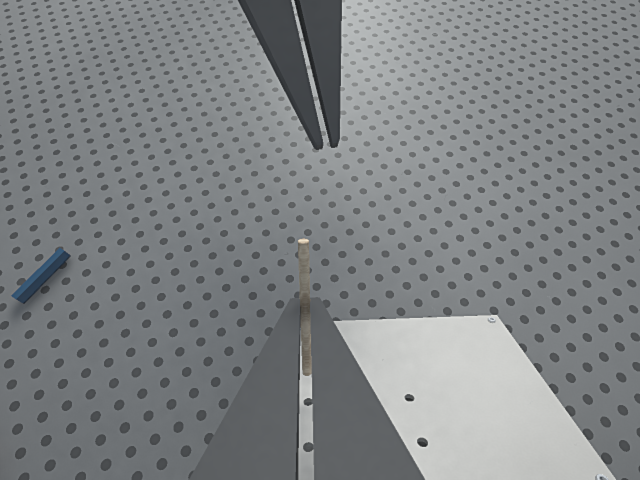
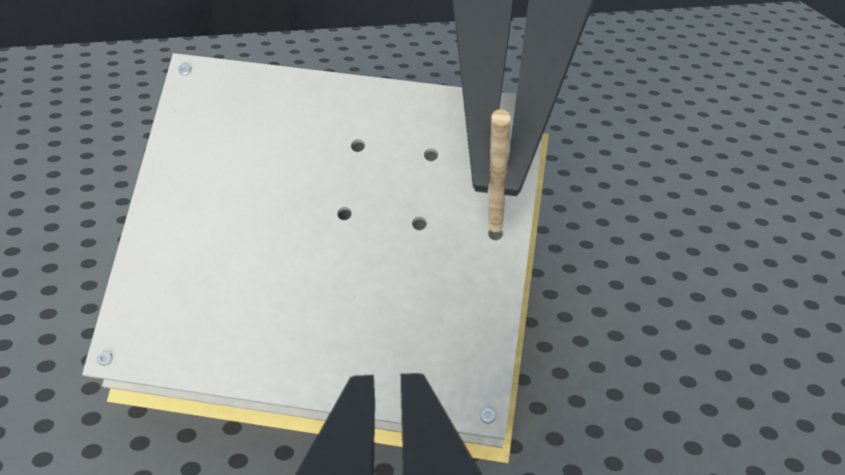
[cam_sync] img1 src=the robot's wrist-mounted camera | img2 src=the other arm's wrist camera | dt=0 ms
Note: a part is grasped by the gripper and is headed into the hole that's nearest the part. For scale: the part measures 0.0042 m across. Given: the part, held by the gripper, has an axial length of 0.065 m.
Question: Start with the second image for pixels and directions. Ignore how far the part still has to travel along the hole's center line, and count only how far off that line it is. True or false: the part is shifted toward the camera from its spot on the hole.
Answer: True
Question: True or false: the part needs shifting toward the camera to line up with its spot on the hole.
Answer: False
